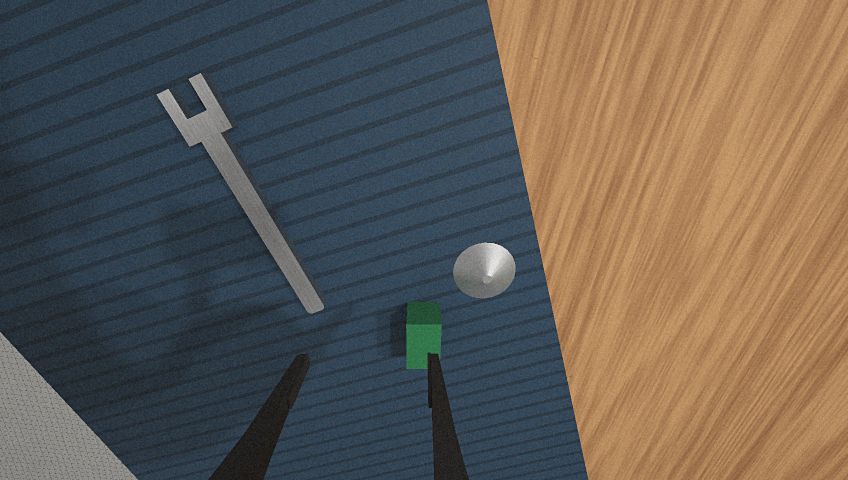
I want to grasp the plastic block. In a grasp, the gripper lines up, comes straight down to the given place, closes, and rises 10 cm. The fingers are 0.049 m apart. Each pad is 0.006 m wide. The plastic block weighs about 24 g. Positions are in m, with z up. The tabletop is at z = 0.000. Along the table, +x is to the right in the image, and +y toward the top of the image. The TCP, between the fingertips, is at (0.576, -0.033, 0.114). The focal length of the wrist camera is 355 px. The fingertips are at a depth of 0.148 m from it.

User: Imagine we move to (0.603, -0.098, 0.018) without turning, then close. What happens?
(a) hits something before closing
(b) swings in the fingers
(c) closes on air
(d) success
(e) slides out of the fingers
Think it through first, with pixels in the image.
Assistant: Open fingertips: (394, 339) and (460, 338)
Their height above the table: 0.018 m
Way in: clear.
The fingers overlap it by 0.011 m from their tips.
Width at the pads: 0.023 m
Once gripped, the pads press on it head-on.
Weight: about 24 g
Center of mass: (423, 334), 0.002 m horizontally from the middle of where it's gripped
The pads can hold that.
Answer: d
